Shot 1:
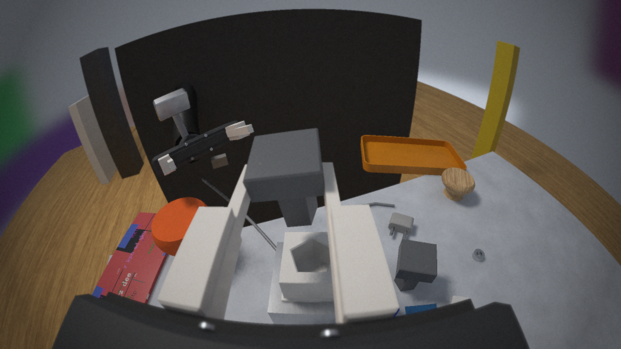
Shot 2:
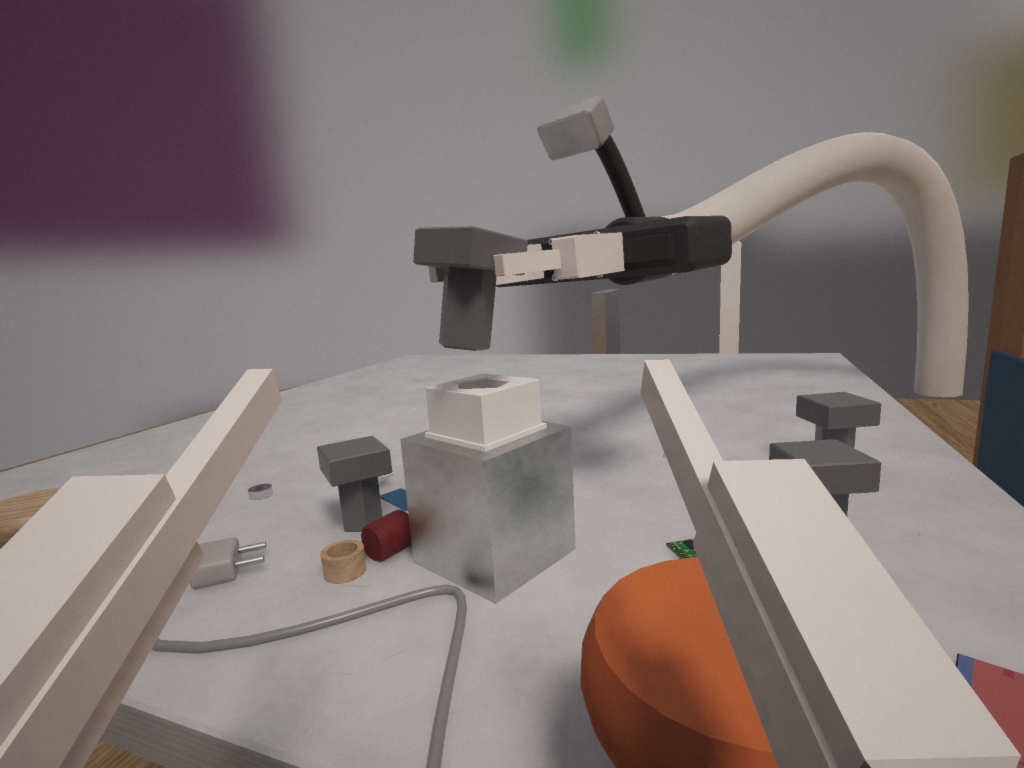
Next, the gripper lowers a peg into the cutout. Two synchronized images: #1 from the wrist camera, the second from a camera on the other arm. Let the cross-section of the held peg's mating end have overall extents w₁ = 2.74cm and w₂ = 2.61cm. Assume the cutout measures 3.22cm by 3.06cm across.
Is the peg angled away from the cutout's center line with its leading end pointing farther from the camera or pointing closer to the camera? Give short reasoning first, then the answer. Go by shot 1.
Leading end at (299, 213)
50 mm back along its center line: (285, 162)
If it were straight, that would be at (293, 154)
The difference has a component of 6.2 px closer to the camera
At about 0.88 px/mm, that's 6.2 / 0.88 = 7.0 mm
Its upper end leans asin(7.0 / 50) = 8° that way, so its leading end points farther from the camera
Answer: farther
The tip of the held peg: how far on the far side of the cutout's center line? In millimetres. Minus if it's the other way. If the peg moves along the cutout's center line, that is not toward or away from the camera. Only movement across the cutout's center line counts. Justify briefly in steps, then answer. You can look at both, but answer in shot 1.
Shot 1: leading end at (299, 213), cutout at (312, 255)
Shot 2: leading end at (463, 347), cutout at (482, 383)
Let g be the gap along the axis, d the offset away from shot 1's camera, and s the offset to the right in shot 1
s ≈ -6.7 mm
In shot 1 it looks 30.8 mm out along the axis: 0.57 g + 0.82 d + 0.03 s = 30.8
In shot 2 it looks 19.0 mm out along the axis: 0.98 g - 0.15 d + 0.12 s = 19.0
Solving: g = 23.5 mm, d = 21.5 mm
Answer: +21.5
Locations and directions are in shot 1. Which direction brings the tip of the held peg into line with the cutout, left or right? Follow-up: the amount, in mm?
6.7 mm right
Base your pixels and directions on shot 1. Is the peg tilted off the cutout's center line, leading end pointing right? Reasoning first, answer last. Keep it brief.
Leading end at (299, 213)
50 mm back along its center line: (285, 162)
If it were straight, that would be at (293, 154)
The difference has a component of 7.9 px left
At about 1.71 px/mm, that's 7.9 / 1.71 = 4.6 mm
Its upper end leans asin(4.6 / 50) = 5° that way, so its leading end points right
Answer: yes
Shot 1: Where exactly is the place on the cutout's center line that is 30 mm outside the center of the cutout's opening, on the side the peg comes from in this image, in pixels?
(310, 229)
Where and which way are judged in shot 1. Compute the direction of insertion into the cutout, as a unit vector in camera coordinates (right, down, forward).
[0.04, 0.81, 0.58]
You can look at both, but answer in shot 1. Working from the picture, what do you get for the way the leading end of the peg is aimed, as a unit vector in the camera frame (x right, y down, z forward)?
[0.12, 0.71, 0.69]
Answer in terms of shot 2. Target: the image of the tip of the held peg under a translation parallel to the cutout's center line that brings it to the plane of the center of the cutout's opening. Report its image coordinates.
(466, 391)
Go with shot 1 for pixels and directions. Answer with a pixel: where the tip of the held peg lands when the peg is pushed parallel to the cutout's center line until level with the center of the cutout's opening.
(301, 234)
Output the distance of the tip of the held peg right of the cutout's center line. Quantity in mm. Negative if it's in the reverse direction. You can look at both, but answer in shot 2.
-9.1
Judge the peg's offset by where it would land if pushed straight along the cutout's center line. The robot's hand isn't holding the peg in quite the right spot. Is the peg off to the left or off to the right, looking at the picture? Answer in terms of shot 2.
It's off to the left.
